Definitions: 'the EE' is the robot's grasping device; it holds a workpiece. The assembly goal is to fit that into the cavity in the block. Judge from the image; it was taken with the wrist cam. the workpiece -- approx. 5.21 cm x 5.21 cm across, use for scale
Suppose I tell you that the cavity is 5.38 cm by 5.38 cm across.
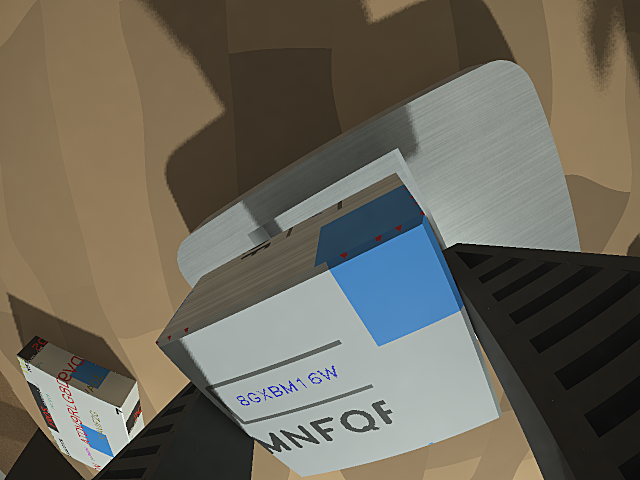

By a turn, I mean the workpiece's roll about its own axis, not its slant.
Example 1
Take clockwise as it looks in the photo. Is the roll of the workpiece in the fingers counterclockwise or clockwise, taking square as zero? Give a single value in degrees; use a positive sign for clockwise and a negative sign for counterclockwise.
0.9

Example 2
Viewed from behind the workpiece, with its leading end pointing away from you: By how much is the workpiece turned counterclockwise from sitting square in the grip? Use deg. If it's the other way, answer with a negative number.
-0.9

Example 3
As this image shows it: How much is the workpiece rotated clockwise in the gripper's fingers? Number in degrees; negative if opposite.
0.9
